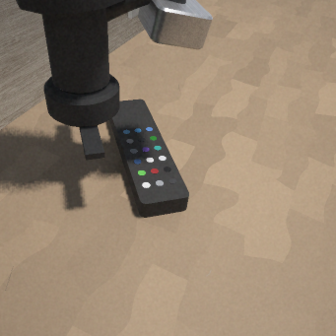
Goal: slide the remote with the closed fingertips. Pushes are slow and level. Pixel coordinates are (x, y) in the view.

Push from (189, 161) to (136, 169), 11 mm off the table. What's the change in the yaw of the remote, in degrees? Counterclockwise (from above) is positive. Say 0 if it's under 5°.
-25

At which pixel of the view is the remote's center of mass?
(142, 149)

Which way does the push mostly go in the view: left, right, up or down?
left
